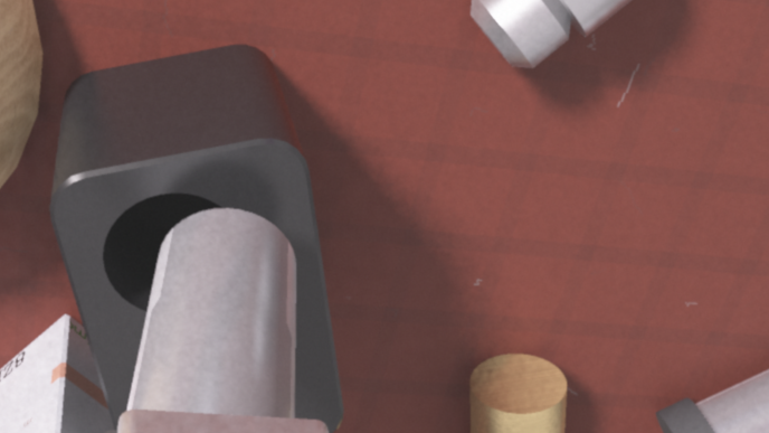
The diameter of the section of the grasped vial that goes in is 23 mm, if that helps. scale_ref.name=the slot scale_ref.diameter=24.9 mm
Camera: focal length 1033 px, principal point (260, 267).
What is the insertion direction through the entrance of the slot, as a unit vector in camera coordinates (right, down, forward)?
[-0.11, -0.52, 0.85]
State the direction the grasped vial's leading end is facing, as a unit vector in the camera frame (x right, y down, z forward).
[0.04, -0.57, 0.82]
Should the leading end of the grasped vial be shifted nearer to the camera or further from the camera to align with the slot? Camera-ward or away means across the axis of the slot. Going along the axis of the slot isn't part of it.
Further
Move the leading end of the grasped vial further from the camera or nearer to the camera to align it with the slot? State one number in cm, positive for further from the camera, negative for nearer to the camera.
0.20
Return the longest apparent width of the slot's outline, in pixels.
143
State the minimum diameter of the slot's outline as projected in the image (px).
122
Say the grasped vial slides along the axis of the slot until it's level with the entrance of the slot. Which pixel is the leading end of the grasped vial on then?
(223, 240)
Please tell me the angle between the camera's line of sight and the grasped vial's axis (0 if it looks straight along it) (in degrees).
35
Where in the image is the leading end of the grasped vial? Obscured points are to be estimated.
(227, 263)
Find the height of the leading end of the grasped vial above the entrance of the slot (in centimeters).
0.77
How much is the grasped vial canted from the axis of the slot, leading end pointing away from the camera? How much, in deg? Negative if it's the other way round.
-3
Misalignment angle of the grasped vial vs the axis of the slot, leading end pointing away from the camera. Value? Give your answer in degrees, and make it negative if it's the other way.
-3
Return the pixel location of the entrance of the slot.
(175, 256)
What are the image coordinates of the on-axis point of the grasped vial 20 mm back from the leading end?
(219, 339)
